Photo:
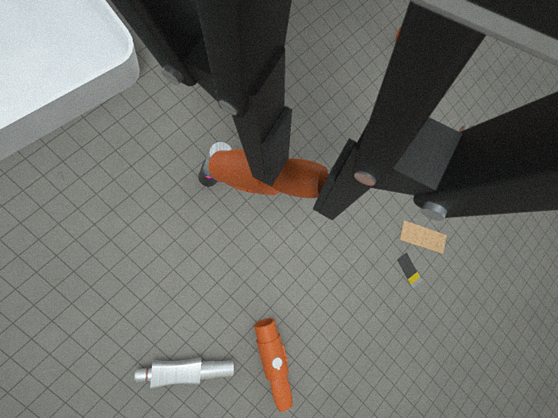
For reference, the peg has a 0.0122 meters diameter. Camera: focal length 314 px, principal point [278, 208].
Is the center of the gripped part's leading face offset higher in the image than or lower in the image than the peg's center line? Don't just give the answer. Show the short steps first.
Leading end at [222, 166], peg at [221, 153]
Gap along the axis ≈ 4.7 mm
Pushed straight on, it lands at [221, 167]
Its miss has a component of 14.5 px down in the image
Scale that way ≈ 1.85 px/mm
Offset = 14.5 / 1.85 = 7.8 mm
Answer: lower
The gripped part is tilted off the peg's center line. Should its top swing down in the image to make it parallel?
no
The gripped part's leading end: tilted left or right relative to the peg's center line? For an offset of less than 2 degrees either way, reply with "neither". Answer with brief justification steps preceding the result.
Leading end at [222, 166]
50 mm back along its center line: [288, 176]
If it were straight, that would be at [240, 139]
The difference has a component of 52.9 px right
At about 2.51 px/mm, that's 52.9 / 2.51 = 21.1 mm
Its top leans asin(21.1 / 50) = 25° that way, so its leading end points left
Answer: left
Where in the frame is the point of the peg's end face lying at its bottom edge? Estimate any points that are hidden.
[221, 164]
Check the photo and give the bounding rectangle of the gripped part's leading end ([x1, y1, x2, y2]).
[208, 149, 235, 181]
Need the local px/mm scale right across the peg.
1.9
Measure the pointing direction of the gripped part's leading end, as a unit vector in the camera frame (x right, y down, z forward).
[-0.67, -0.18, 0.72]
